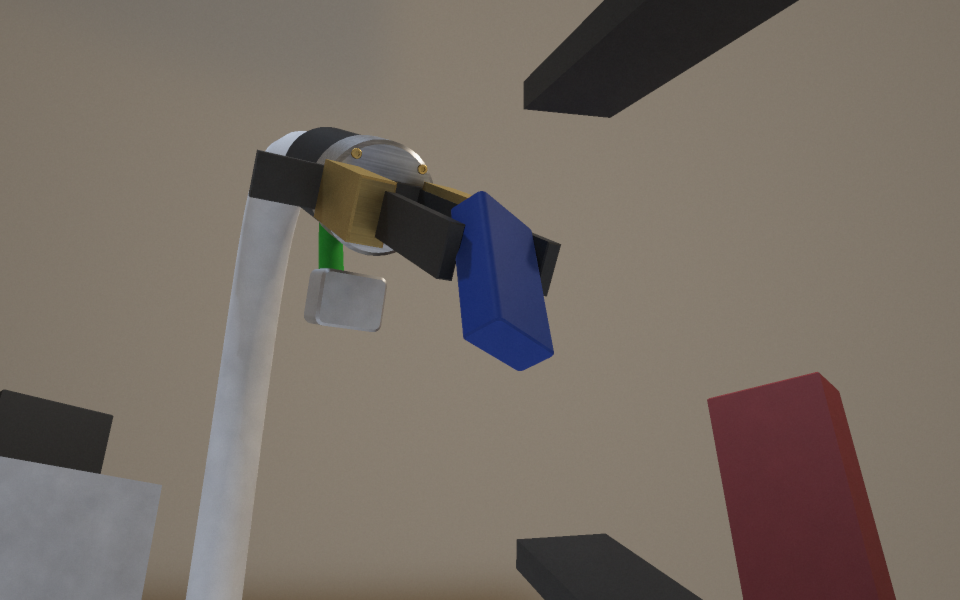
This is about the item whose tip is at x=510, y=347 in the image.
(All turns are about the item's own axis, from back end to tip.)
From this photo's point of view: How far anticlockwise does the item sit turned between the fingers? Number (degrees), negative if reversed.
-23.7

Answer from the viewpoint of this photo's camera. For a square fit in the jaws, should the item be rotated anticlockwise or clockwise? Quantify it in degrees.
23.7° anticlockwise

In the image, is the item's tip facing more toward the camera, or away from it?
Toward

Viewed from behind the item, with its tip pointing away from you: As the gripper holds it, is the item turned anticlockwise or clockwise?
Anticlockwise
